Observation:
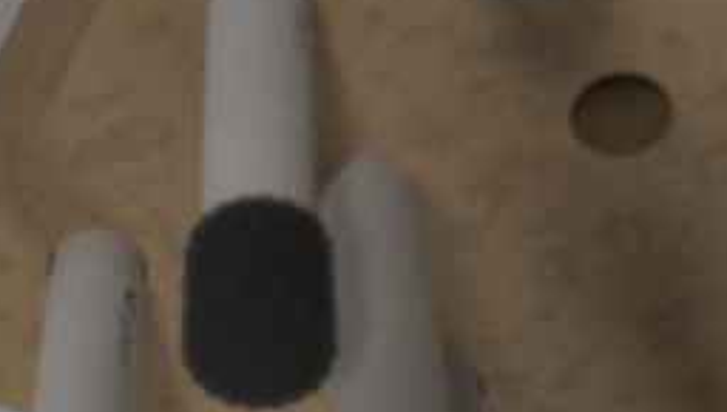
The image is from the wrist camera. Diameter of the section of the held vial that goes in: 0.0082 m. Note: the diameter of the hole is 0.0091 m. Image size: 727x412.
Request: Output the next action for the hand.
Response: Swing the held vial's back end 3° farther from the camera, pivoting on its leading end. Shift the held vial 22.4 mm right and 4.5 mm farther from the camera. Then push it straight in.

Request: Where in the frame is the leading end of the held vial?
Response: (365, 159)

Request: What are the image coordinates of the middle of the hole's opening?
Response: (621, 115)

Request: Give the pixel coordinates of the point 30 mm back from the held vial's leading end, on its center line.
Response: (389, 384)

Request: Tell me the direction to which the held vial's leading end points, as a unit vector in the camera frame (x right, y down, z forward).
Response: [0.00, -0.43, 0.90]

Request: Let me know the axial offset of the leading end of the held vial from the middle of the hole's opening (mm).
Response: 7.0 mm

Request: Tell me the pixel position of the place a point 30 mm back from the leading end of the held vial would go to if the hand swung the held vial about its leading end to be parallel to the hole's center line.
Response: (383, 401)

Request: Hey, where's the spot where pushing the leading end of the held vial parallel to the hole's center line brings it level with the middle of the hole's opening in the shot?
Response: (361, 113)

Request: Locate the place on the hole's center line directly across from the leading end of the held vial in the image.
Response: (633, 161)

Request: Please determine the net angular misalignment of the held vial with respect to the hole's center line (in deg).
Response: 3°
